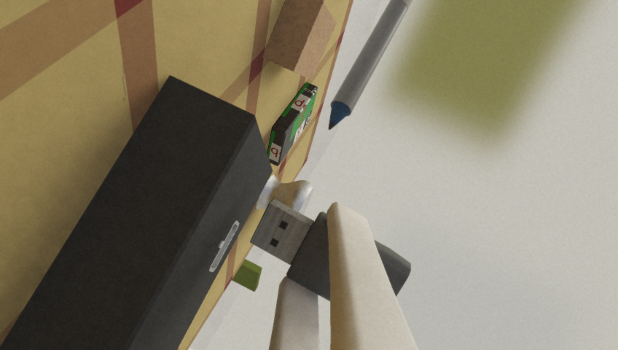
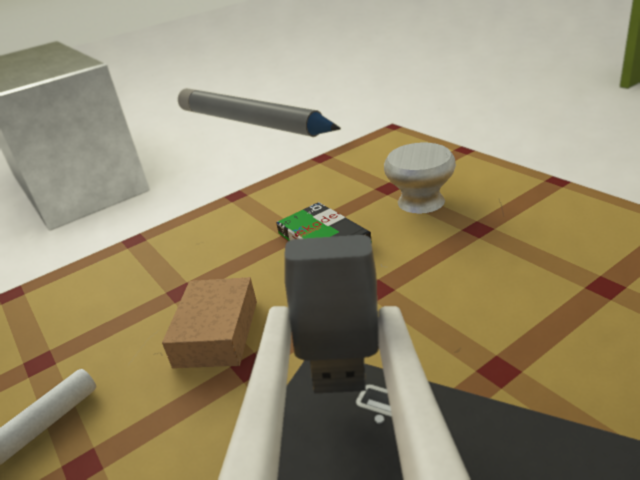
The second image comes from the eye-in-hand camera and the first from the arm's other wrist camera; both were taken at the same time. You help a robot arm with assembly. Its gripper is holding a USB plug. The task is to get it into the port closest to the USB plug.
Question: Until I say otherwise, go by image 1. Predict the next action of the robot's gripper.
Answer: Swing the USB plug's tail end 2° up in the image and 3° toward the camera, pivoting on its leading end. Roll it 28° clockwise, as seen from its tail end. Move the USB plug 10.1 mm down in the image and 3.7 mm away from the camera. Then push it straight in.
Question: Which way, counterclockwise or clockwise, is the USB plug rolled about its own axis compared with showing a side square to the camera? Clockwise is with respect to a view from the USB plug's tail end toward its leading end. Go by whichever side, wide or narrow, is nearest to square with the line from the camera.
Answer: Counterclockwise
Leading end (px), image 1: [261, 220]
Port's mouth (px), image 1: [224, 246]
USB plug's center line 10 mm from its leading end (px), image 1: [295, 239]
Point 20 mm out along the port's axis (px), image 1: [293, 281]
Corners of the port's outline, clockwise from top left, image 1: [234, 223], [237, 226], [214, 268], [210, 267]
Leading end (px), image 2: [339, 385]
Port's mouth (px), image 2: [388, 402]
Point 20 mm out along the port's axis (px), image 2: [381, 339]
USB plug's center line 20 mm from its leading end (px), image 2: [334, 318]
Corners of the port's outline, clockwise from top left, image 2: [368, 387], [417, 402], [409, 418], [359, 402]
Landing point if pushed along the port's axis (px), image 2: [342, 403]
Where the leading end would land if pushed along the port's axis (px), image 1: [240, 209]
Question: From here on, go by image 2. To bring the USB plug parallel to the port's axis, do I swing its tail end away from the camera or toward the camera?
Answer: Toward
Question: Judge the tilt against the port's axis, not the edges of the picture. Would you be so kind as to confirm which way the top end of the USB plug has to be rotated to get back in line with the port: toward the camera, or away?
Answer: Toward
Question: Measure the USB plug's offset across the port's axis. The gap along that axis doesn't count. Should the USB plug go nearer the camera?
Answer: Yes
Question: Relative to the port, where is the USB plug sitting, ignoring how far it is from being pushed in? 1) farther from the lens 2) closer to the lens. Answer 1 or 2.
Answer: 1
